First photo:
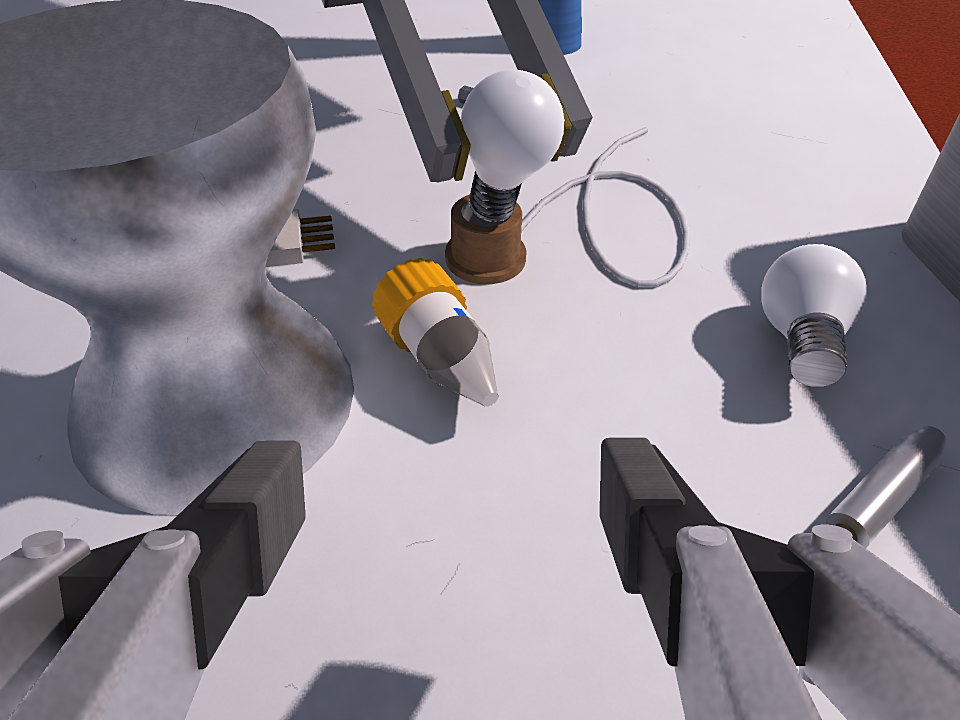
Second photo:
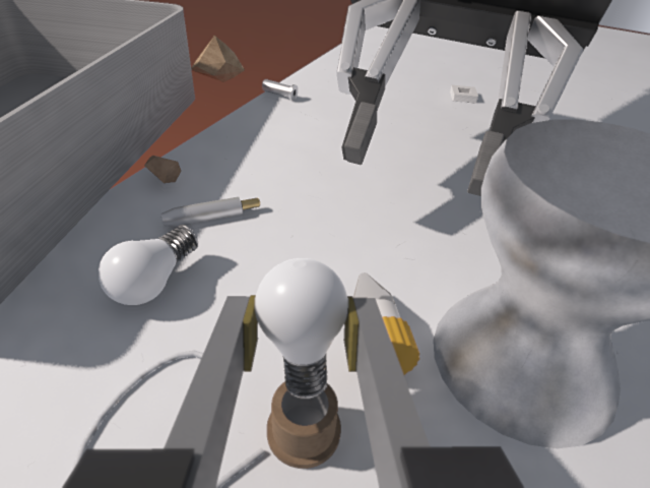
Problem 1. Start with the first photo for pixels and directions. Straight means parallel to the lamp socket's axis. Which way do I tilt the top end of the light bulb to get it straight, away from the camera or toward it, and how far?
Away from the camera, 11.6 degrees
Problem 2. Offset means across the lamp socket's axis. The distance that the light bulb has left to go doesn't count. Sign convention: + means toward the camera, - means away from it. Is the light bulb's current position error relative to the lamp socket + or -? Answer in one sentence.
The error is +.
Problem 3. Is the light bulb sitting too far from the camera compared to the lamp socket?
No
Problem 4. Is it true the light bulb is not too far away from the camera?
Yes
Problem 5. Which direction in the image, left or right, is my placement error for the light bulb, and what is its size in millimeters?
Right, 1.3 mm
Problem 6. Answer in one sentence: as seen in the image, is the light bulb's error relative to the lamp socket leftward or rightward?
Its error is rightward.
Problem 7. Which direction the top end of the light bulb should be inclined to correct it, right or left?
It should be inclined to the left.
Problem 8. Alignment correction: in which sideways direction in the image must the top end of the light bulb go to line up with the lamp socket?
Left
